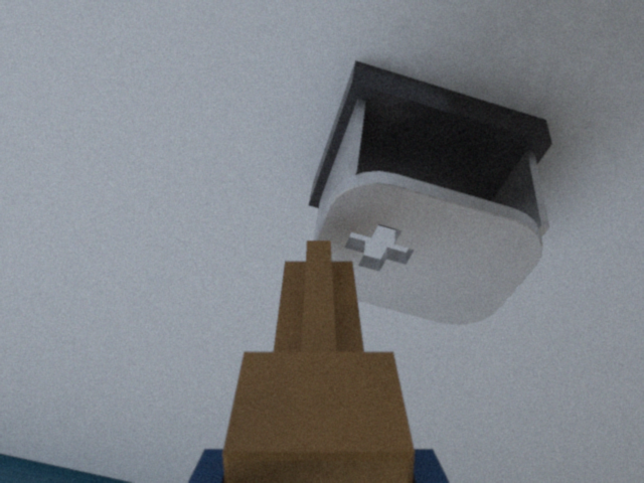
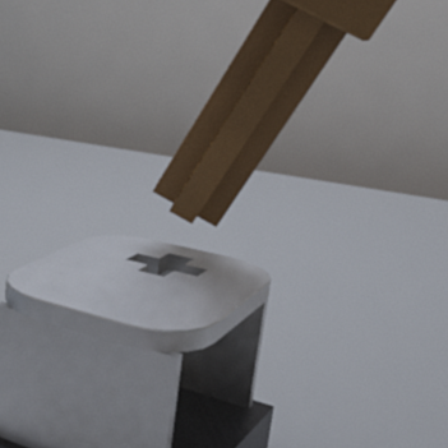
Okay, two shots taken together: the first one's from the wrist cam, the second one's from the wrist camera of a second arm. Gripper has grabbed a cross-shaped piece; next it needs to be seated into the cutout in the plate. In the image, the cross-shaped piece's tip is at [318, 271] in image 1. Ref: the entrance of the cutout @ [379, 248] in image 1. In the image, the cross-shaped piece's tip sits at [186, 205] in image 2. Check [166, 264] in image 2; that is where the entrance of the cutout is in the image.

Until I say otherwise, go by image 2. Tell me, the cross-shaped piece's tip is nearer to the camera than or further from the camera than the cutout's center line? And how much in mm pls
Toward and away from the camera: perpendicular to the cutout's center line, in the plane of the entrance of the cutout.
Further, 19.1 mm
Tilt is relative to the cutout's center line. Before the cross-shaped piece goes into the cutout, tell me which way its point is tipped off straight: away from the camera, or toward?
Away
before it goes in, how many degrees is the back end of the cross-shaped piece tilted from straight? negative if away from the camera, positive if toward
+10°
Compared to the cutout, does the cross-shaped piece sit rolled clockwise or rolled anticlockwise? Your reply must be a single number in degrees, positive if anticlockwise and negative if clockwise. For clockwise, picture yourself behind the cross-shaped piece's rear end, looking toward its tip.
16
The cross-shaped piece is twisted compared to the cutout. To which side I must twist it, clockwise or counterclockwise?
Clockwise
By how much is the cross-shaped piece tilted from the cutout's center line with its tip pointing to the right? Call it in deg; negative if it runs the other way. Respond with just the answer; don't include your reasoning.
-23
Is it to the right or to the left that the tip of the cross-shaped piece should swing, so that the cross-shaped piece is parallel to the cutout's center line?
Right
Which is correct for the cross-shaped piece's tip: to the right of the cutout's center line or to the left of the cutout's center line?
Right
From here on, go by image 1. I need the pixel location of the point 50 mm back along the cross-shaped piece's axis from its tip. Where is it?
[318, 357]
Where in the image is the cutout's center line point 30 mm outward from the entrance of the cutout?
[373, 319]
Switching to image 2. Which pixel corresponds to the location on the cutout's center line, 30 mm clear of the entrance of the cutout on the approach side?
[177, 168]
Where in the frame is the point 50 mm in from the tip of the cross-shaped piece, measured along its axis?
[273, 68]
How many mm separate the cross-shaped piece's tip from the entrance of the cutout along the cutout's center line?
14.4 mm
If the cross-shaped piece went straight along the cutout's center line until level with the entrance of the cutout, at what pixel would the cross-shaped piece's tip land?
[180, 248]
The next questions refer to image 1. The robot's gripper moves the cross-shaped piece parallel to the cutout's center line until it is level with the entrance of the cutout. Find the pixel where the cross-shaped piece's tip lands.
[323, 240]
